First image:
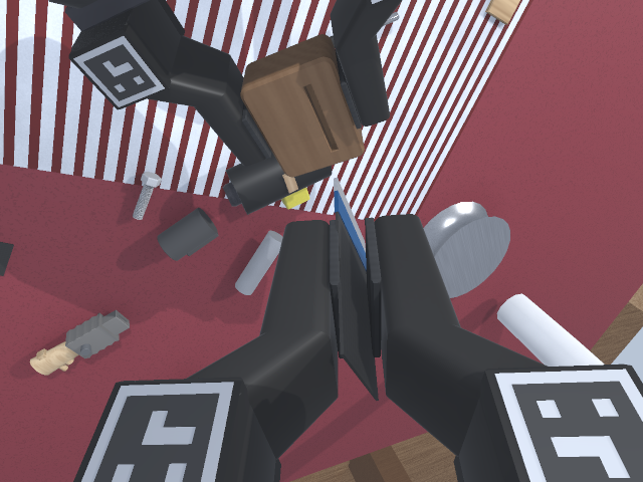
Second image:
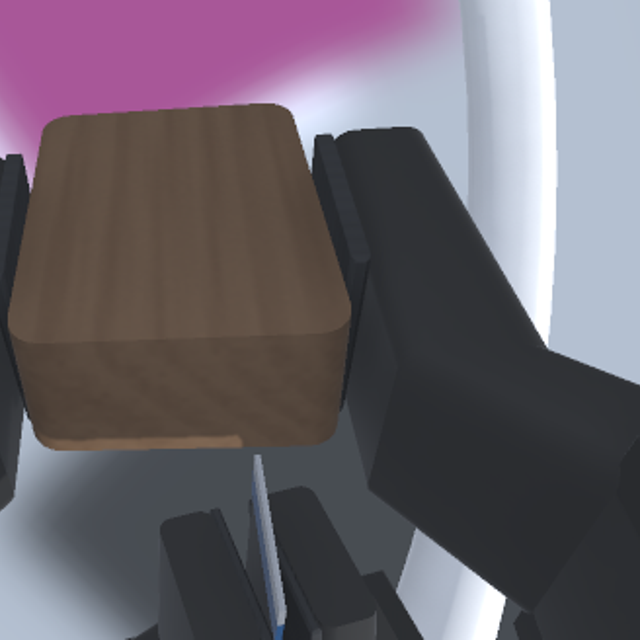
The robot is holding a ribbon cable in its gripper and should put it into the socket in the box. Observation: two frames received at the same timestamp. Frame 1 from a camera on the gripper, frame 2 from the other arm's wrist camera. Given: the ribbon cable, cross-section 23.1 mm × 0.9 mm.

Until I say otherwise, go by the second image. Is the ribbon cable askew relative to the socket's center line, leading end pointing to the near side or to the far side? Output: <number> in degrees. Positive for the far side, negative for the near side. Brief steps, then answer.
Leading end at [269, 526]
20 mm back along its center line: [261, 592]
If it were straight, that would be at [265, 595]
The difference has a component of 1.7 px to the far side
At about 6.4 px/mm, that's 1.7 / 6.4 = 0.3 mm
Its tail end leans asin(0.3 / 20) = 1° that way, so its leading end points to the near side
Answer: -1

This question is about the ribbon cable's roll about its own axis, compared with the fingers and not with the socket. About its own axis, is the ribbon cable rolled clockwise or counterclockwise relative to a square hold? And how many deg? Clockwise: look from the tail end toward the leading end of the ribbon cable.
counterclockwise, 14°

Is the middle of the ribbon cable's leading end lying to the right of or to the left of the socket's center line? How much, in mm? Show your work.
Leading end at [269, 526], socket at [223, 311]
Gap along the axis ≈ 43.5 mm
Pushed straight in, it lands at [279, 313]
Its miss has a component of 56.4 px right
Scale that way ≈ 9.11 px/mm
Offset = 56.4 / 9.11 = 6.2 mm
Answer: right, 6.2 mm

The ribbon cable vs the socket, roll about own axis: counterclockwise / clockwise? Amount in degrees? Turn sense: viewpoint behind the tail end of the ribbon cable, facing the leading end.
clockwise, 1°
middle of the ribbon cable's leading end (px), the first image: [350, 212]
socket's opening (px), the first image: [321, 120]
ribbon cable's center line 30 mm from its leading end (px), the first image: [358, 329]
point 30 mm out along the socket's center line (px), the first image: [325, 184]
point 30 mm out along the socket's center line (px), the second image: [224, 467]
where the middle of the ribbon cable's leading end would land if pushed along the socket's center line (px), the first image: [339, 112]
